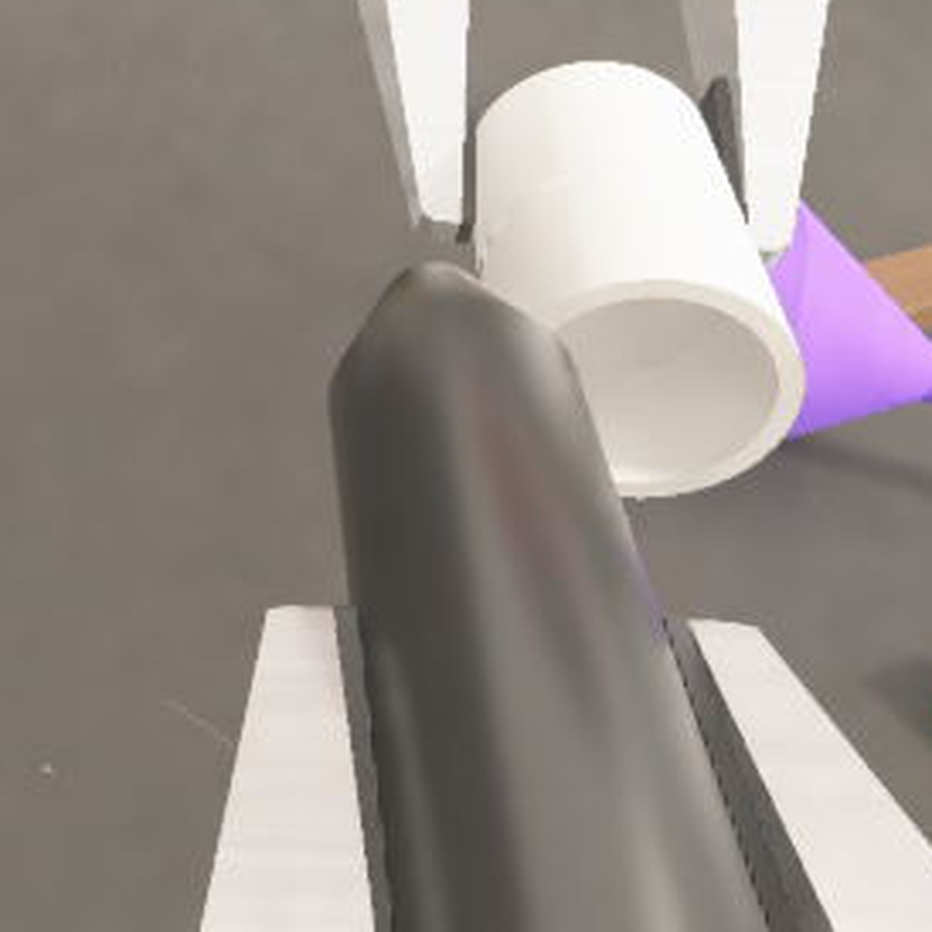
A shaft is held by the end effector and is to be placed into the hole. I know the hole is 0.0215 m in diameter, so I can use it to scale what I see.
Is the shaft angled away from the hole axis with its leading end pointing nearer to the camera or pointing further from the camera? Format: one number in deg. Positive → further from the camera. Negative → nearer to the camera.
-2
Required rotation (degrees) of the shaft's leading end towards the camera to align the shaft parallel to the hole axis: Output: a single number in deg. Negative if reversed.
-2
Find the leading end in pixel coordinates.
[430, 300]
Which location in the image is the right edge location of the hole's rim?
[779, 380]
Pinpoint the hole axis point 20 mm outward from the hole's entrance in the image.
[695, 586]
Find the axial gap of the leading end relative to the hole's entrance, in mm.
1.2 mm
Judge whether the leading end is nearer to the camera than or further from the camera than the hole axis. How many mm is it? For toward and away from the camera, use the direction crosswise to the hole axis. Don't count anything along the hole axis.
Nearer, 14.2 mm
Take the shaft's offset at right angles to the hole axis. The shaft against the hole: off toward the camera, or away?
toward the camera
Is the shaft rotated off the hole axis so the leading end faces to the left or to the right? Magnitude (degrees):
Left, 5°
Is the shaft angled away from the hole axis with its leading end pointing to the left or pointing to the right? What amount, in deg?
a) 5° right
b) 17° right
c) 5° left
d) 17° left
c
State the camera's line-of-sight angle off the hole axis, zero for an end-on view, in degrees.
44°
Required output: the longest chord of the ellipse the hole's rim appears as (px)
262 px
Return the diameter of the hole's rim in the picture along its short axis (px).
183 px
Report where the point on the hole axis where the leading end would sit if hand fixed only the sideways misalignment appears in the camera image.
[648, 404]
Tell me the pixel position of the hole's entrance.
[645, 394]
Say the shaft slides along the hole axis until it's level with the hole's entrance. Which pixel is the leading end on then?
[429, 291]
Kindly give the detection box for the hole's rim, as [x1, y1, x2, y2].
[517, 297, 778, 482]
